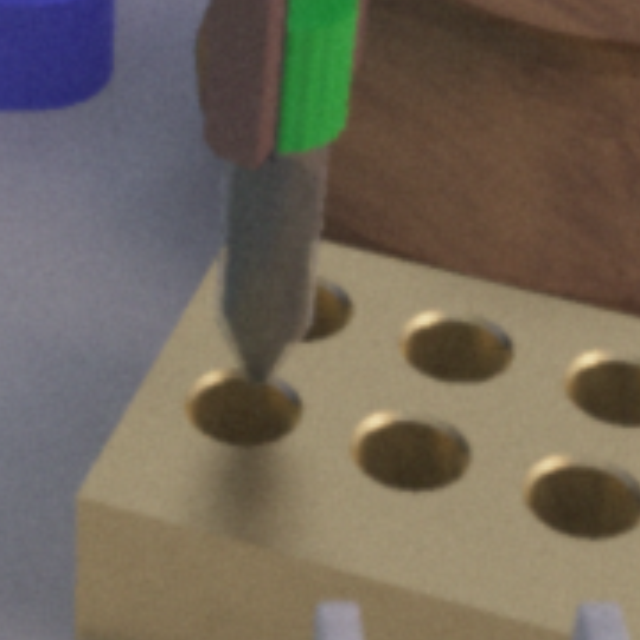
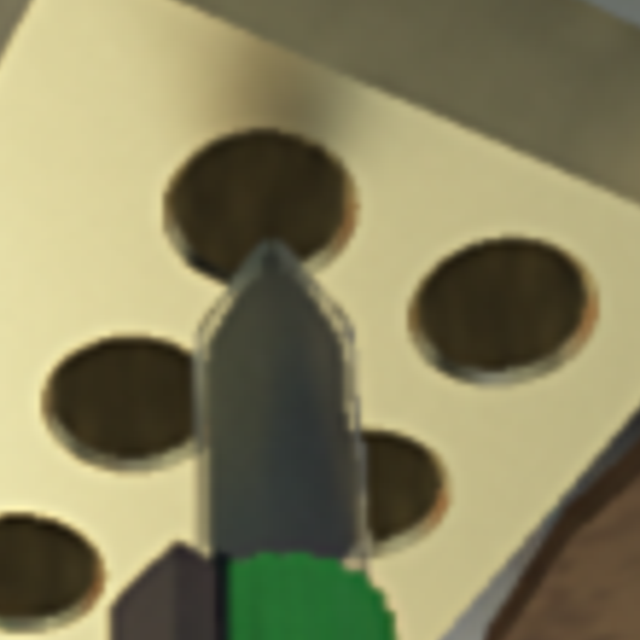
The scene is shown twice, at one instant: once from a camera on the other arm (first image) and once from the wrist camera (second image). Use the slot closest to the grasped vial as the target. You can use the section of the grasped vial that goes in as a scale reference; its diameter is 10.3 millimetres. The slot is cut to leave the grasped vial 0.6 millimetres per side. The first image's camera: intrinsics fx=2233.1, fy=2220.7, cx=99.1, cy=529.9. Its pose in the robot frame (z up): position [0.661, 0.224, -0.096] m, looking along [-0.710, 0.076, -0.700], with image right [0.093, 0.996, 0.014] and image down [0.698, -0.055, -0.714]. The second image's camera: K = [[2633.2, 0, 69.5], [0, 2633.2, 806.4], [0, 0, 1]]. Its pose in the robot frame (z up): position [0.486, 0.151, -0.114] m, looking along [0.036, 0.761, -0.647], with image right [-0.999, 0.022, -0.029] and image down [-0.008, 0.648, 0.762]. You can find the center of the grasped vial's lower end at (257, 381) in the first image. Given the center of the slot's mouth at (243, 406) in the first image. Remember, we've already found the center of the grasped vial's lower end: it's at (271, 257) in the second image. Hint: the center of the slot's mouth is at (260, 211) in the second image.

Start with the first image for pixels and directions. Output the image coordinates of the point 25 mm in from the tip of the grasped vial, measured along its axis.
(273, 192)
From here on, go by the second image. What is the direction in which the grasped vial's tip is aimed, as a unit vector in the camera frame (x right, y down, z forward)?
[0.03, -0.76, 0.65]
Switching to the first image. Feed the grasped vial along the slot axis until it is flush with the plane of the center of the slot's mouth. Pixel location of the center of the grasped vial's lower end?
(255, 401)
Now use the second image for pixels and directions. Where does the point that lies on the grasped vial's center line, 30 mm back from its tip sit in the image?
(282, 580)
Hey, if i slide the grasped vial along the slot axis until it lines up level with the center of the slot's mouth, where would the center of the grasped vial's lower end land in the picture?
(270, 229)
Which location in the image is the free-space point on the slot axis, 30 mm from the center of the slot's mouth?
(269, 527)
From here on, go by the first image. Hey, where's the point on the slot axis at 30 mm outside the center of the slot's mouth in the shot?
(261, 180)
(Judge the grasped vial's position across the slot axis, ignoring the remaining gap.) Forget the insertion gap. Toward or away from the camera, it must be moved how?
Toward the camera
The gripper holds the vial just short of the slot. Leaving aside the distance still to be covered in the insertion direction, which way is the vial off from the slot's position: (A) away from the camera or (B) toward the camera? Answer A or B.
A
